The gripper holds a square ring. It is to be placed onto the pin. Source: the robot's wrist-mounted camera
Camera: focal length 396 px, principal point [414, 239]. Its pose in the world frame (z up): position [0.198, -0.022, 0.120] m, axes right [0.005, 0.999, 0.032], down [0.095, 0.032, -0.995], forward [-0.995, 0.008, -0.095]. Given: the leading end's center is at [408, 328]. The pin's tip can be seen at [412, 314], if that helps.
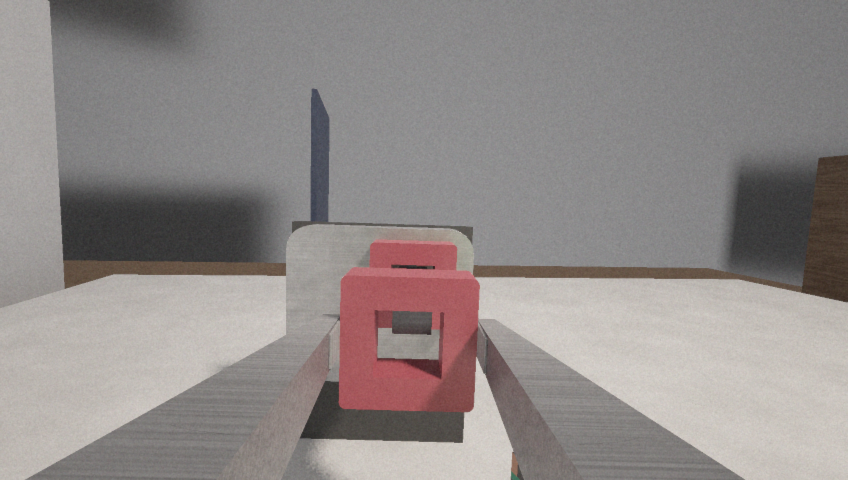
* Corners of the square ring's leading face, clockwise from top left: [348, 266], [472, 270], [467, 389], [346, 385]
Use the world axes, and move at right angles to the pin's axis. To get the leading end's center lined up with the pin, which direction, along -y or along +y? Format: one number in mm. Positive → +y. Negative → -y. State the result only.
1
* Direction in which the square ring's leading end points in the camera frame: [0.00, -0.09, 1.00]
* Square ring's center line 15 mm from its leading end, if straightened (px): [408, 344]
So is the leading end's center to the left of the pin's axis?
Yes
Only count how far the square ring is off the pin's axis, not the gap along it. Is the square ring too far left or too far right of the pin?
left
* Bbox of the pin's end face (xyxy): [391, 294, 432, 334]
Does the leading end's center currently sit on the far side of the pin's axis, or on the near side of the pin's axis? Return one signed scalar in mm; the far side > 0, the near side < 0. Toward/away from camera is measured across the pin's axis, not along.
3
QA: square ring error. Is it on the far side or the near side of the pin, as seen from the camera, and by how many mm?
Far side, 3 mm
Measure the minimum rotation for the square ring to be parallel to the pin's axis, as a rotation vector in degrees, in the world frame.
[0, 0, 0]
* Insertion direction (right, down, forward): [0.00, -0.10, 1.00]
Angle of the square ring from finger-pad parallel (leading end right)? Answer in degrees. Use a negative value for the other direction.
0
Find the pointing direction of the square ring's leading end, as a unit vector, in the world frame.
[-1.00, 0.00, 0.00]
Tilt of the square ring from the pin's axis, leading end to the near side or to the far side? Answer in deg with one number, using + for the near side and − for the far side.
0
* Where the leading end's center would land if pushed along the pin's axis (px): [409, 321]
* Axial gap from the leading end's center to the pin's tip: 8 mm
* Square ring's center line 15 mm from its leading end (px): [408, 344]
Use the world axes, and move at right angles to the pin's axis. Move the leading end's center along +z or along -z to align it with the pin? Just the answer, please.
+z
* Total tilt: 0°
